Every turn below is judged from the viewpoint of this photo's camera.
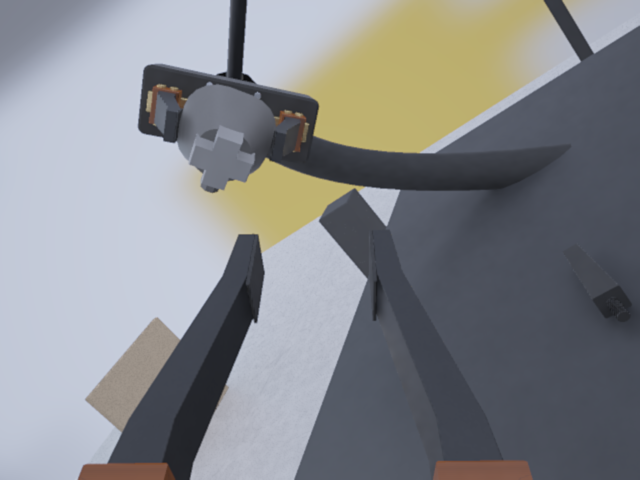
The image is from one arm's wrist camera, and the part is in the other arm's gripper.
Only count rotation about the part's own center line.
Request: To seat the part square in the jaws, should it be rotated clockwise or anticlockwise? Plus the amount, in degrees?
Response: 9.5° anticlockwise
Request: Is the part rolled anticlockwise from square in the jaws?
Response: No
